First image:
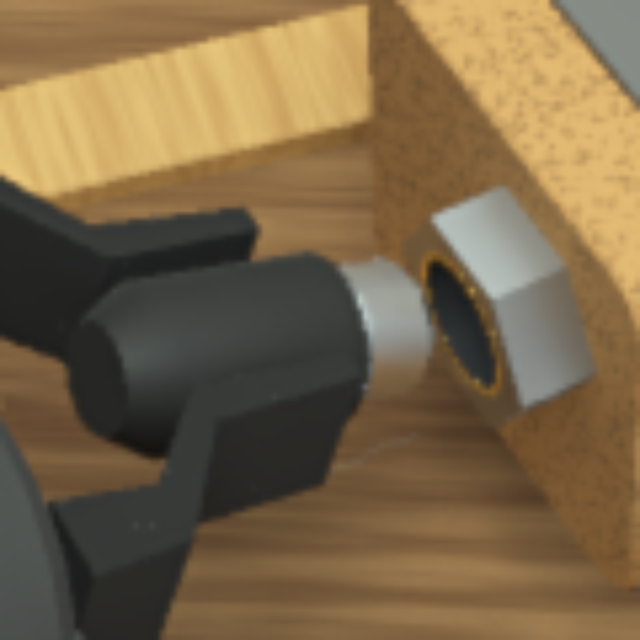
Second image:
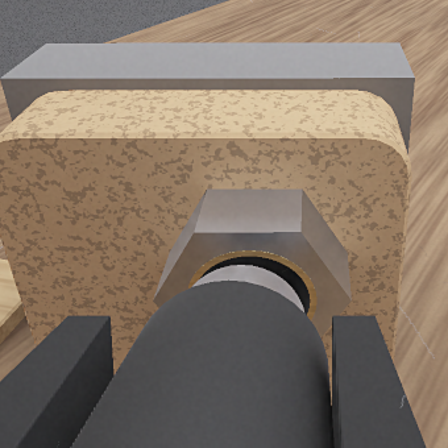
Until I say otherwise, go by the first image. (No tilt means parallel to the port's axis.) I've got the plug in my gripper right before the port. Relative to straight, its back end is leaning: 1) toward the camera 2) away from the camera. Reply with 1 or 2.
1
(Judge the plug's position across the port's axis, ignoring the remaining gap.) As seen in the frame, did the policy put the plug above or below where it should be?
Above
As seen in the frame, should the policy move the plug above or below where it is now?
Below
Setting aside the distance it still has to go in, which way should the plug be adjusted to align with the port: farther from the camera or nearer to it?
Farther
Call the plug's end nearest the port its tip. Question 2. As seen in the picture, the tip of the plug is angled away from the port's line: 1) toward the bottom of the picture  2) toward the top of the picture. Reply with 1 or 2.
1
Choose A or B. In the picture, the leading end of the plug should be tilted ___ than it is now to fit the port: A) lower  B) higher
B
